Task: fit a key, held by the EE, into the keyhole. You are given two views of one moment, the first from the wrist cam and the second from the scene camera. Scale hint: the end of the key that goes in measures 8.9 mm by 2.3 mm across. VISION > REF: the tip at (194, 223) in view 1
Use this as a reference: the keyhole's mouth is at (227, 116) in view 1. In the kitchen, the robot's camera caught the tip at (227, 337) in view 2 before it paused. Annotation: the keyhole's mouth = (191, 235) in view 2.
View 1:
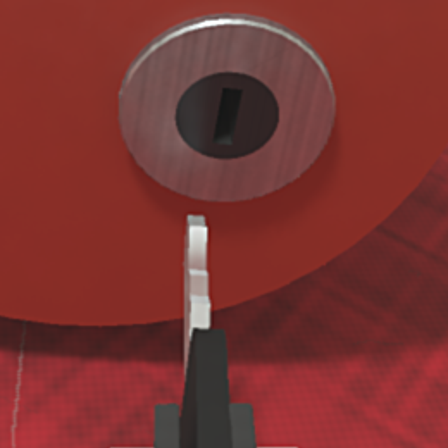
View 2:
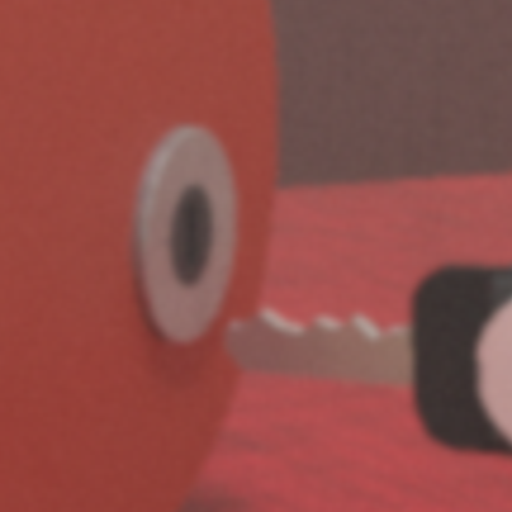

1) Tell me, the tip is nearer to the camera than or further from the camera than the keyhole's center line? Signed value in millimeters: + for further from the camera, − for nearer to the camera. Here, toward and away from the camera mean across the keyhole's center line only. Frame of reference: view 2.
-0.2

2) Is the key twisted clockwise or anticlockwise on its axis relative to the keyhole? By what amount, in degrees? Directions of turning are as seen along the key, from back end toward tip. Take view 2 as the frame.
3° anticlockwise

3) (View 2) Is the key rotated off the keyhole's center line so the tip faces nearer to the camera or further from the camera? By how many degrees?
2° further

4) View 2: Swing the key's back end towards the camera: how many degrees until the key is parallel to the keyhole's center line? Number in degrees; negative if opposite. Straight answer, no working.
-2

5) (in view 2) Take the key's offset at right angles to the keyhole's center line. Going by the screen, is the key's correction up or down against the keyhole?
The correction is up on the screen.

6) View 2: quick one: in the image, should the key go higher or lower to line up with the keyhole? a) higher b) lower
a

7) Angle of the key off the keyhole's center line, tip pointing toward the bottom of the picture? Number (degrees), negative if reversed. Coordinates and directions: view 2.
1

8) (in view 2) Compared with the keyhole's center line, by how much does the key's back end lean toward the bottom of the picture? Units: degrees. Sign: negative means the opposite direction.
-1
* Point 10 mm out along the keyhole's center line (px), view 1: (231, 159)
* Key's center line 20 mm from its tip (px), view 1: (196, 327)
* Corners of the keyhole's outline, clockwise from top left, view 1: (222, 87), (242, 89), (231, 144), (212, 142)
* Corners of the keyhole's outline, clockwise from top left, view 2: (187, 203), (196, 201), (195, 266), (187, 269)
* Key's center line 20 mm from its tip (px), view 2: (354, 348)
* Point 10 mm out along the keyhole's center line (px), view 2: (253, 241)
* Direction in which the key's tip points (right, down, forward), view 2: [-0.88, 0.05, 0.47]
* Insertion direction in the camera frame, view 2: [-0.89, 0.02, 0.45]
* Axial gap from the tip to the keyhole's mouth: 7.4 mm
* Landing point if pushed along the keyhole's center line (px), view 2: (182, 332)
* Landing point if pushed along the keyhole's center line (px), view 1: (193, 190)

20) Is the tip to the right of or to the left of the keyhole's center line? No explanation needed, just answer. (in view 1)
Left
